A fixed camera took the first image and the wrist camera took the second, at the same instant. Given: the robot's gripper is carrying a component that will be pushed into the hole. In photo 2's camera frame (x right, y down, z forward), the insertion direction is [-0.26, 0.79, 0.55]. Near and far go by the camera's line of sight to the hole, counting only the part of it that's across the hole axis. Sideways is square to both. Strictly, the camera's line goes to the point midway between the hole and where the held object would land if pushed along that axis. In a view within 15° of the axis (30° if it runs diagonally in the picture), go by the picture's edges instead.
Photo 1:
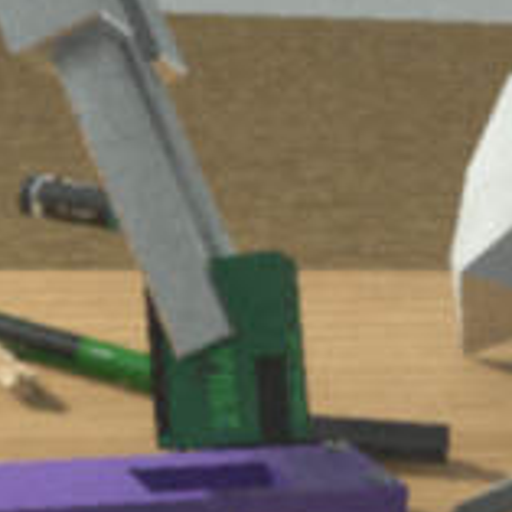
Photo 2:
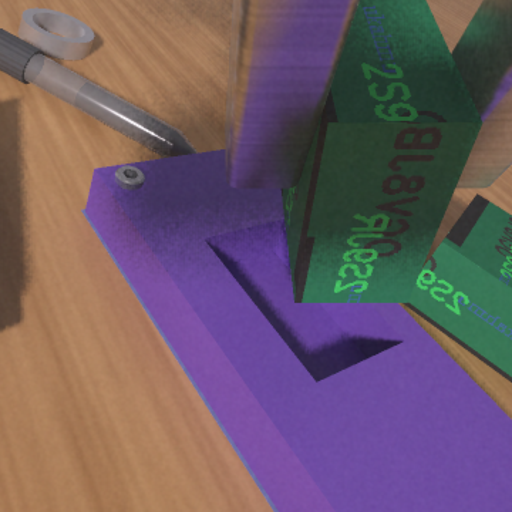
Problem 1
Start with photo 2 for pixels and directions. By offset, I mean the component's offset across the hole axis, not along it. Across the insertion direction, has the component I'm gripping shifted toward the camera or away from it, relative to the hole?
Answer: It has shifted away from the camera.
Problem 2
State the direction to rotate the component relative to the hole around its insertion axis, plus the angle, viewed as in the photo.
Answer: counterclockwise, 32°
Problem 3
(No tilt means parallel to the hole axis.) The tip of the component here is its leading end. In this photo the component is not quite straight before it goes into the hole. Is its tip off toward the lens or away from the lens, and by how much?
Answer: Away from the lens, 16°
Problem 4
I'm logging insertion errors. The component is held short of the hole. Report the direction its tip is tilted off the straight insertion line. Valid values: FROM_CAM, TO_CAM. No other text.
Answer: FROM_CAM
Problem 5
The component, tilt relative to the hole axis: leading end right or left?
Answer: right
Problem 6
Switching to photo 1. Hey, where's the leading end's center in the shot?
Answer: (235, 444)
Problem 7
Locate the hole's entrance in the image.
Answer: (210, 477)
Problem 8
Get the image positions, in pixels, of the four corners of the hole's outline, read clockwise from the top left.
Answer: (124, 468), (266, 461), (296, 485), (150, 493)
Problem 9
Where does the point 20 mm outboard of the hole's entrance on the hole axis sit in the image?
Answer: (211, 394)
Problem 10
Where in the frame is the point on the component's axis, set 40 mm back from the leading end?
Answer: (221, 273)
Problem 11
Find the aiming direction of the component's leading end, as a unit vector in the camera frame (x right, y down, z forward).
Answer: [0.08, 1.00, -0.03]
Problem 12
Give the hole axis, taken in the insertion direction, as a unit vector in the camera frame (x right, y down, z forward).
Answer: [-0.03, 0.96, 0.27]
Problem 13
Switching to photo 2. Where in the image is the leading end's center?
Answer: (337, 231)
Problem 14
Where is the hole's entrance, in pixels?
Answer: (300, 288)
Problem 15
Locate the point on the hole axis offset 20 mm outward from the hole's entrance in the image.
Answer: (341, 209)
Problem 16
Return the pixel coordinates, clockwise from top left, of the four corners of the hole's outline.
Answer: (203, 238), (289, 217), (405, 341), (316, 382)
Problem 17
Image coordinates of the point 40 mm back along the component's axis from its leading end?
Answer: (377, 63)
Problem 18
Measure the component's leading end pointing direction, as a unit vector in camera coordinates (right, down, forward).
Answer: [0.00, 0.70, 0.71]
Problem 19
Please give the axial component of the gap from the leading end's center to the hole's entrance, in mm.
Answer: 10 mm
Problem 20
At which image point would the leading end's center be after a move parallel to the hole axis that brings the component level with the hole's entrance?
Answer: (319, 266)
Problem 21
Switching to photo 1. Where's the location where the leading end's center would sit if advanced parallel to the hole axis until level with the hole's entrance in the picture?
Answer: (234, 485)
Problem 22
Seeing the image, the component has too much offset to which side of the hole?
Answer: The right
